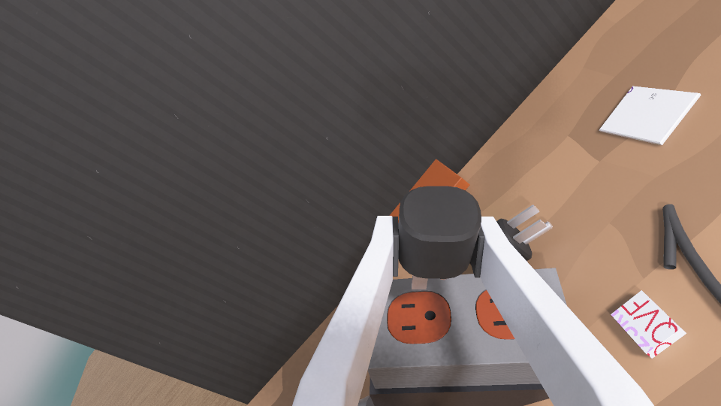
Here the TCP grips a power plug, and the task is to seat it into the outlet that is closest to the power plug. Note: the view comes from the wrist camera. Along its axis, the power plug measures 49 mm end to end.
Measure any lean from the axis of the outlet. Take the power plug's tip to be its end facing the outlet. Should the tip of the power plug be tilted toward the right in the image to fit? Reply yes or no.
yes

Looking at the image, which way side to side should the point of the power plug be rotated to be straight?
Right

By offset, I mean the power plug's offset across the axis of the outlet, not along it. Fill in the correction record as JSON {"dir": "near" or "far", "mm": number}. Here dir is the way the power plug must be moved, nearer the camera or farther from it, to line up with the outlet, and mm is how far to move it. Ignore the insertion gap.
{"dir": "far", "mm": 3.8}

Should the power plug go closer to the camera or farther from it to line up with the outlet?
Farther

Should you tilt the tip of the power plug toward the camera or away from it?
toward

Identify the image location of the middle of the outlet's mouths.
(418, 316)

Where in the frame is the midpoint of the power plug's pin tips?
(429, 275)

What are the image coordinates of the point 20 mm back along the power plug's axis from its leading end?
(433, 251)

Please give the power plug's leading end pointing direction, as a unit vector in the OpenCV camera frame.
[0.04, 0.61, 0.79]

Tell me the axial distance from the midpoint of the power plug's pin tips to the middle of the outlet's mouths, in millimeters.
37.9

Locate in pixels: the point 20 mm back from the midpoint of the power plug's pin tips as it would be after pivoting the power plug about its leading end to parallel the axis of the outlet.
(425, 247)

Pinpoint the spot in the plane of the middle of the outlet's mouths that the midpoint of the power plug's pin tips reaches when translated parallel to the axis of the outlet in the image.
(436, 320)
